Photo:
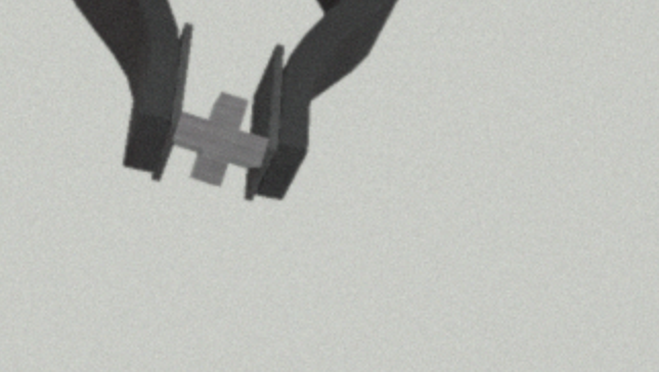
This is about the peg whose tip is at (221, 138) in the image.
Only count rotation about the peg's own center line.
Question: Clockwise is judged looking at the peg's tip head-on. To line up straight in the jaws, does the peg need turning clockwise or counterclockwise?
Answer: counterclockwise
